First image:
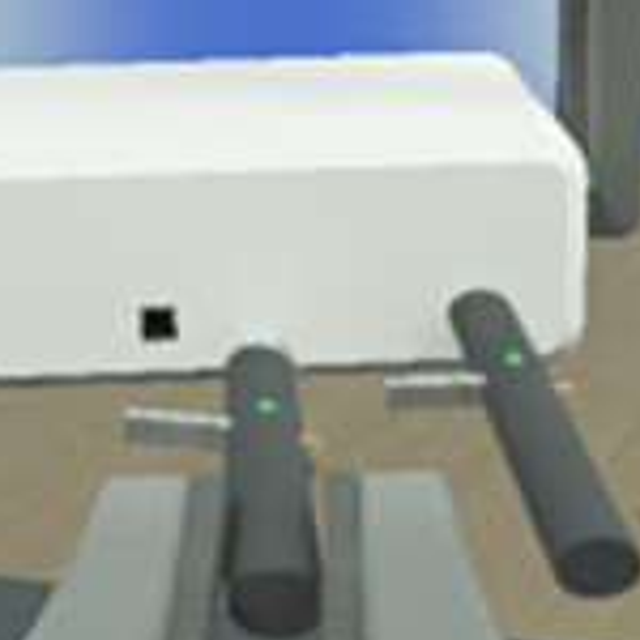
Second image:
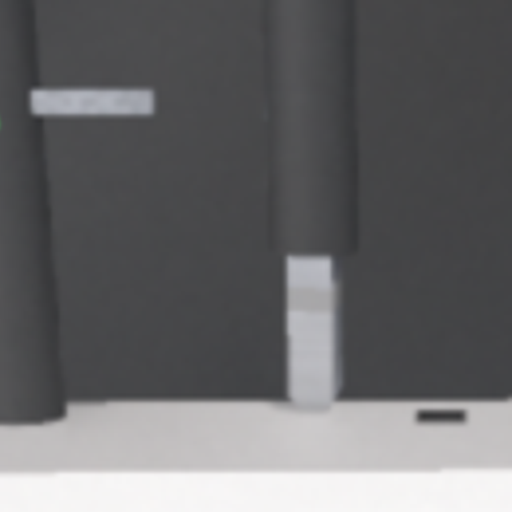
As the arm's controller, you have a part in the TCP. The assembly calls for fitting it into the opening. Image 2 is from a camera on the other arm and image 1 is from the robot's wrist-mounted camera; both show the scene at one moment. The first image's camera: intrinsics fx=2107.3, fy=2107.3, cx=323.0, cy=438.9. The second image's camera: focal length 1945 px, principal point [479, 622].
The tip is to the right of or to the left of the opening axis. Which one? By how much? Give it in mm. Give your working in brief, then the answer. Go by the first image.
Tip at [256, 339], opening at [158, 324]
Gap along the axis ≈ 0.3 mm
Pushed straight in, it lands at [256, 338]
Its miss has a component of 97.0 px to the right
Scale that way ≈ 9.67 px/mm
Offset = 97.0 / 9.67 = 10.0 mm
Answer: 10.0 mm right
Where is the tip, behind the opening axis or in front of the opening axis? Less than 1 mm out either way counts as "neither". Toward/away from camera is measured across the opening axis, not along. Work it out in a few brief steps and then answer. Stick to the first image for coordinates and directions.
The first image: tip at [256, 339], opening at [158, 324]
The second image: tip at [316, 407], opening at [441, 416]
Let g be the gap along the axis, d the offset away from the first image's camera, and s the offset to the right in the first image
s ≈ 10.0 mm
In the first image it looks 1.4 mm out along the axis: 0.3 g + 0.95 d - 0.07 s = 1.4
In the second image it looks 0.8 mm out along the axis: 0.97 g + 0.25 d = 0.8
Solving: g = 0.3 mm, d = 2.1 mm
Answer: behind
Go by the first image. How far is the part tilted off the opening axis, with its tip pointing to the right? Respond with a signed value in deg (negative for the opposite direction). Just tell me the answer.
+1
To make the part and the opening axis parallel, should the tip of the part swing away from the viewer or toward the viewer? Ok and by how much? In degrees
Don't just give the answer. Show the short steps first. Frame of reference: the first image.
If it were straight, the part would be seen about 18° from end-on
It's seen about 13° from end-on
Its tail end leans 18 - 13 = 5° toward the viewer, so its tip points away from the viewer
Answer: 5 deg toward
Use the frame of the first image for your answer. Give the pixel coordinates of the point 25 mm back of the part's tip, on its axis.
[261, 402]
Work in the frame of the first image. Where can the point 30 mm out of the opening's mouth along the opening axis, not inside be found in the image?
[157, 425]
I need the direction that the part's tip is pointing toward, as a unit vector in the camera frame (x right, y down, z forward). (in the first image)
[-0.05, -0.28, 0.96]
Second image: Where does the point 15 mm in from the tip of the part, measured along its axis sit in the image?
[313, 222]
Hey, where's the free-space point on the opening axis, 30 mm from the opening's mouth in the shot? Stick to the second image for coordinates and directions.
[437, 23]
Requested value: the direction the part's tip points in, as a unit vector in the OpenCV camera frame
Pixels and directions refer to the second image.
[-0.02, 0.91, 0.42]
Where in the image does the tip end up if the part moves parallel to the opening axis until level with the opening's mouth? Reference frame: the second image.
[316, 410]
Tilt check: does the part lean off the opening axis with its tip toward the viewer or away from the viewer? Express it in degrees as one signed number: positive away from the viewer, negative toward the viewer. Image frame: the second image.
+5
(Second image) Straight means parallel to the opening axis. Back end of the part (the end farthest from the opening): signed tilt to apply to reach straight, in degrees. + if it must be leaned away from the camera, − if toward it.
5°
